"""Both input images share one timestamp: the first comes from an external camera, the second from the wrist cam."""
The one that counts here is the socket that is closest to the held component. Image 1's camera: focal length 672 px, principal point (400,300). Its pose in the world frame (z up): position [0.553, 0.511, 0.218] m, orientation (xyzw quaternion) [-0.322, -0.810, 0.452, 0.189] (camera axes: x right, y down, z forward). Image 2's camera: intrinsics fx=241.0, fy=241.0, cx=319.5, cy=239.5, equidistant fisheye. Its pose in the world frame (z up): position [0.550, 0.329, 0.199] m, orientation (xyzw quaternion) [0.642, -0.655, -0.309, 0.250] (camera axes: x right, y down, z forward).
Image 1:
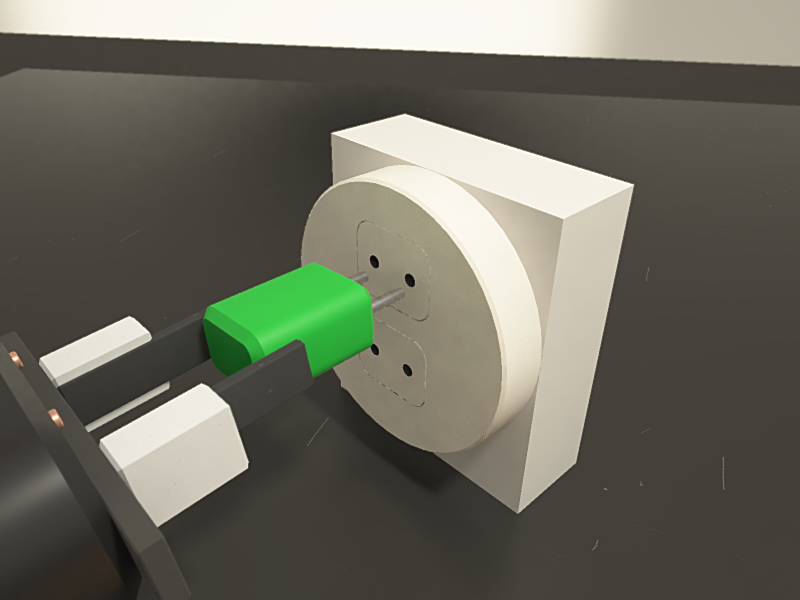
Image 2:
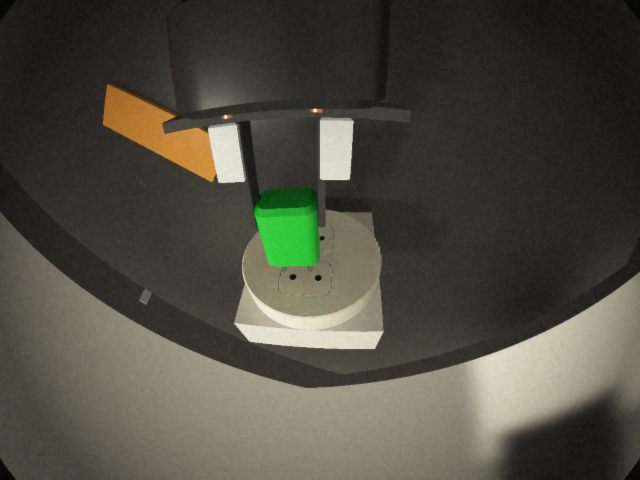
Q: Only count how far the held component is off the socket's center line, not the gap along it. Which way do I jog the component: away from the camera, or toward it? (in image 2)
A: toward

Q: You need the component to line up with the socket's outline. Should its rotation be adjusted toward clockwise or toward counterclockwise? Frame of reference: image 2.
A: It should be adjusted toward clockwise.

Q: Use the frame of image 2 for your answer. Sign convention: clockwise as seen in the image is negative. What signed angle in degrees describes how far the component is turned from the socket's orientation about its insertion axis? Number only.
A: 4

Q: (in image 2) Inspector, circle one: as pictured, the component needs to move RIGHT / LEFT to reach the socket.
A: Right

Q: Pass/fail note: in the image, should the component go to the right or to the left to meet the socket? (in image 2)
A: To the right

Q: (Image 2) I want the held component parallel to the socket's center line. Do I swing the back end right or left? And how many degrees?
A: Left, 1°

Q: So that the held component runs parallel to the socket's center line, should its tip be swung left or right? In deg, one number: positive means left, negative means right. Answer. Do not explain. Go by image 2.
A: -1

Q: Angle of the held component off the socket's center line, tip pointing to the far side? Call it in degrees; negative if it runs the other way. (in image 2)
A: -1
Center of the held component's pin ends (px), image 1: (383,283)
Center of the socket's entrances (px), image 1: (391,270)
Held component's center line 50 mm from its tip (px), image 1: (264,341)
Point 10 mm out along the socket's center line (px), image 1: (371,280)
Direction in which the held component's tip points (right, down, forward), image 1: [0.73, -0.37, 0.58]
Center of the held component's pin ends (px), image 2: (297,270)
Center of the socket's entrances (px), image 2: (305,277)
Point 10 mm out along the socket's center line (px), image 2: (304,269)
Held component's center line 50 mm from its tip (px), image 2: (288,215)
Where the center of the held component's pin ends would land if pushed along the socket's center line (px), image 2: (298,277)
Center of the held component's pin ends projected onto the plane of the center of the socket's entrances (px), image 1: (400,275)
